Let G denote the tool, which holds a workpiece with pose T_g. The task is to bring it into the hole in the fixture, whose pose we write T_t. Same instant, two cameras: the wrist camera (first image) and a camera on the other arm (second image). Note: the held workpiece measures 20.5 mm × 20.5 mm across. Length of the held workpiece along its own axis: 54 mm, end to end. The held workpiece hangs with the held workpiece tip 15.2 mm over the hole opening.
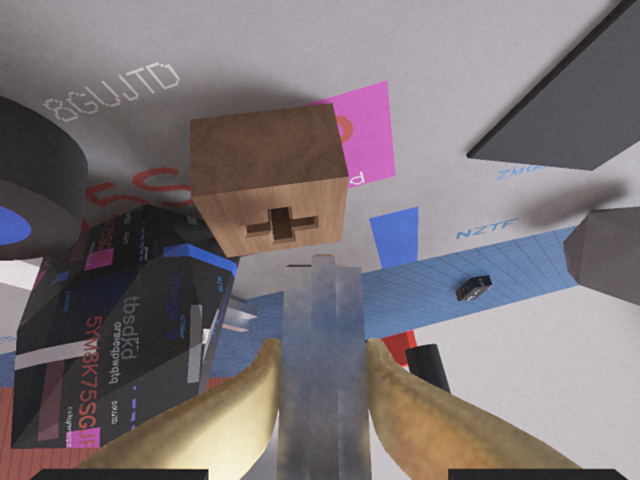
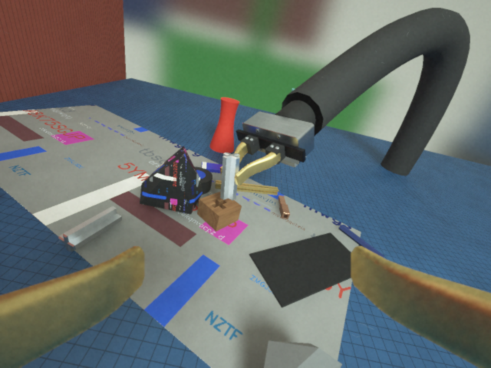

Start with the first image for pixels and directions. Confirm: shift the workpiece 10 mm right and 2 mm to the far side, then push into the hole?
Not yet. That move goes the wrong way. Tilt the workpiece's back end 9° right, pivoting on its tip. Move the workpiece 10 mm left and 2 mm to the far side. Then guide it straight in.
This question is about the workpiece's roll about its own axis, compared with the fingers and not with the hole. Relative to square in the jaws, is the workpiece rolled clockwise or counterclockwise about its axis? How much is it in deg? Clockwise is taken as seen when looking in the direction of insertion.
0°
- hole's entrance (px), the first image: (280, 227)
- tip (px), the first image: (323, 266)
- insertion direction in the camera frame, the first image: [-0.15, -0.90, 0.41]
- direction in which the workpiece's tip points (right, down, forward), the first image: [0.00, -0.91, 0.42]
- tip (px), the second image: (228, 197)
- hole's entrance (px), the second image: (219, 203)
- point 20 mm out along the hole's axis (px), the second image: (221, 190)
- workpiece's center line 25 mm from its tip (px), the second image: (229, 178)
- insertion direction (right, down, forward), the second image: [-0.21, 0.84, 0.50]
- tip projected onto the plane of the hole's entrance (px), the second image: (226, 207)
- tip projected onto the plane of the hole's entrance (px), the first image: (315, 218)
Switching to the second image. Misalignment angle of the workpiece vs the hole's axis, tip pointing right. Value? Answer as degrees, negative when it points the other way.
7
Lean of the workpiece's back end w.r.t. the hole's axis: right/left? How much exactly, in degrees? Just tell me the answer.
7° left
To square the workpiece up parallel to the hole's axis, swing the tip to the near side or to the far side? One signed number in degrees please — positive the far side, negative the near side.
6
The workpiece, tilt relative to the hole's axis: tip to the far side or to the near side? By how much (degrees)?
6° to the near side
